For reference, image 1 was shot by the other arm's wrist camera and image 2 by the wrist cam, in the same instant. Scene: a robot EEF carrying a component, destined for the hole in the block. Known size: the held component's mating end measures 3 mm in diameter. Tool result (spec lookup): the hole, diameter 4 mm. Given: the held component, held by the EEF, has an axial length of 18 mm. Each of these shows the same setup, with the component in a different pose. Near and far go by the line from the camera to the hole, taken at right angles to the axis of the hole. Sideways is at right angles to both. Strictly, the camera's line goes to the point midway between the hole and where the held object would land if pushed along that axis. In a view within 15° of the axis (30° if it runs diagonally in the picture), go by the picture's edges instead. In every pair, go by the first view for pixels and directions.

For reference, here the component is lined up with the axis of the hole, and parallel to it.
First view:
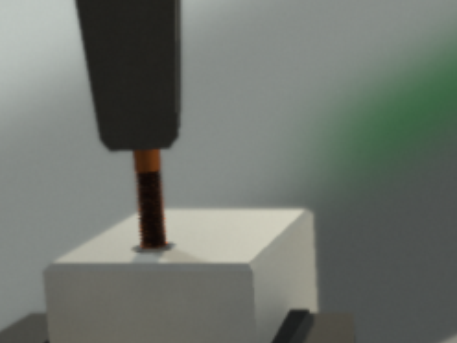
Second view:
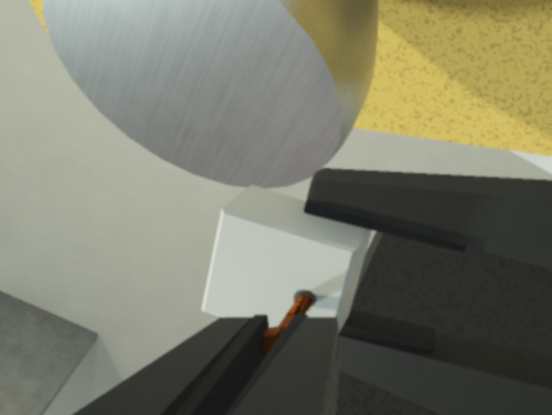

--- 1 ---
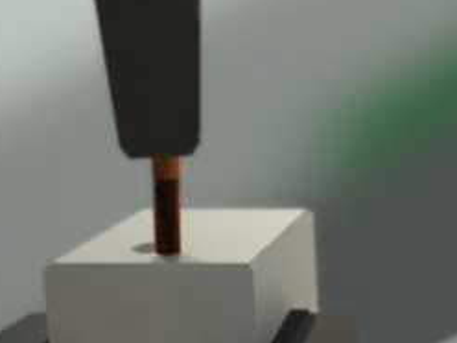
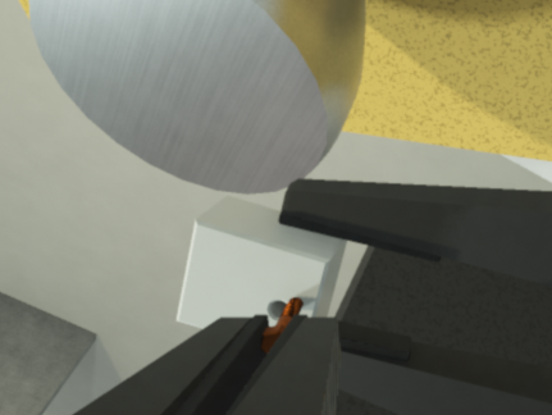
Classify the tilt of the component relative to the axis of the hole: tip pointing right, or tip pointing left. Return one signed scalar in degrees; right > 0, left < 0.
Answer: -2
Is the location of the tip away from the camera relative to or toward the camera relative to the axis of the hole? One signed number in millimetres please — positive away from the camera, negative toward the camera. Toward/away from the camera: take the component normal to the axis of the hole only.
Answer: -4
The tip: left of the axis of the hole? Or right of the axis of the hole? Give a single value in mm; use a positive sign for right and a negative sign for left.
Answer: 1
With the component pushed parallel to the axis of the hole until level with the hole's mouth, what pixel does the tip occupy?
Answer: (168, 254)
